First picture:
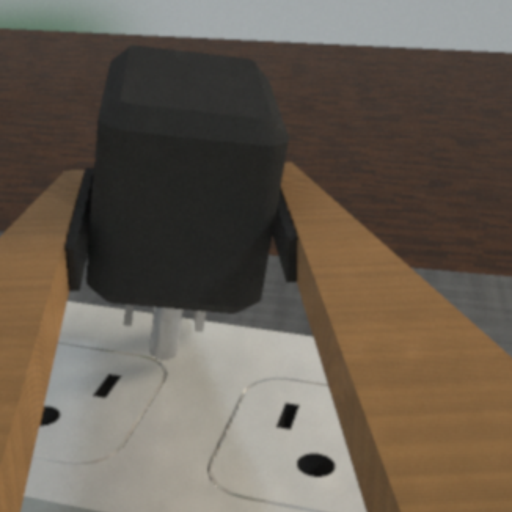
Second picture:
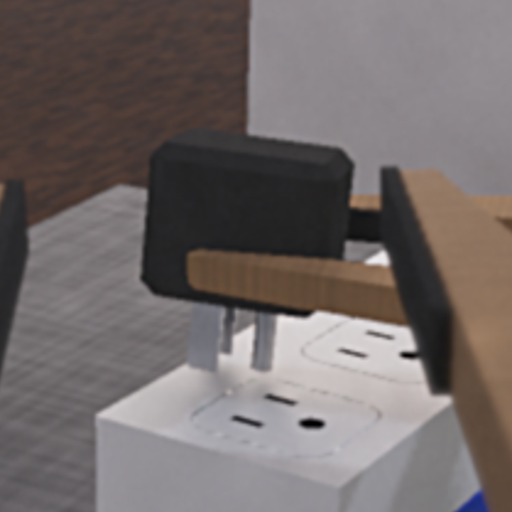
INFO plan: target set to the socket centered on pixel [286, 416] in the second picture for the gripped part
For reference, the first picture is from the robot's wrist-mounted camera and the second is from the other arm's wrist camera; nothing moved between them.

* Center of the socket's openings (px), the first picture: (58, 396)
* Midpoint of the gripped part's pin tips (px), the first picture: (163, 336)
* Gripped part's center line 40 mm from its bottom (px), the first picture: (189, 119)
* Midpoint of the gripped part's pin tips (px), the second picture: (233, 365)
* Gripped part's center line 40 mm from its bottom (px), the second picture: (252, 176)
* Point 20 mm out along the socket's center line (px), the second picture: (289, 322)
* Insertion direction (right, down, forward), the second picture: [-0.03, 0.93, 0.37]
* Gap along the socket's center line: 2.4 mm
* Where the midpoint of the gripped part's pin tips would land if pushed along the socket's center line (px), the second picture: (233, 375)
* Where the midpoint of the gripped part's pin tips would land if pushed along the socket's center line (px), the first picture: (163, 347)
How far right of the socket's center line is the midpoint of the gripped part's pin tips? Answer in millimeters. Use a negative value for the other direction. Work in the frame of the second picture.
-11.0
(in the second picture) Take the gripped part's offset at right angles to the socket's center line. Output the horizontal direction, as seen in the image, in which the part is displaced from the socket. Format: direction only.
left
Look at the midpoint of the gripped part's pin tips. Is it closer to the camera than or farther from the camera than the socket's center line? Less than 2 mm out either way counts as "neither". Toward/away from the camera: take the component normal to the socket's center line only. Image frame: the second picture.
Farther
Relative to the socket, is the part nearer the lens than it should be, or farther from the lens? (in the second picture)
Farther
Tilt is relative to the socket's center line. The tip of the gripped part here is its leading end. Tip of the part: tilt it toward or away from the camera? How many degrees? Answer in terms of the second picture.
Away, 5.8°
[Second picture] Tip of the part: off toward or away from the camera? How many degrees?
Toward, 5.8°
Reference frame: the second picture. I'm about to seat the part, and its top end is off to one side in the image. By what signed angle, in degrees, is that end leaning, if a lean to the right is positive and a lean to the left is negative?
4.2°
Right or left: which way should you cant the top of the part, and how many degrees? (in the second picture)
Left, 4.2 degrees
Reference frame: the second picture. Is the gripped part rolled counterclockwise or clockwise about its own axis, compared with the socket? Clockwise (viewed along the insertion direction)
Counterclockwise
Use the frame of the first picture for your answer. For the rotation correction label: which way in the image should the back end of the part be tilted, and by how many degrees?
Left, 6.3°
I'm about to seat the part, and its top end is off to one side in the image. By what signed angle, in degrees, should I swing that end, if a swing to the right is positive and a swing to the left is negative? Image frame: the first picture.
-6.3°
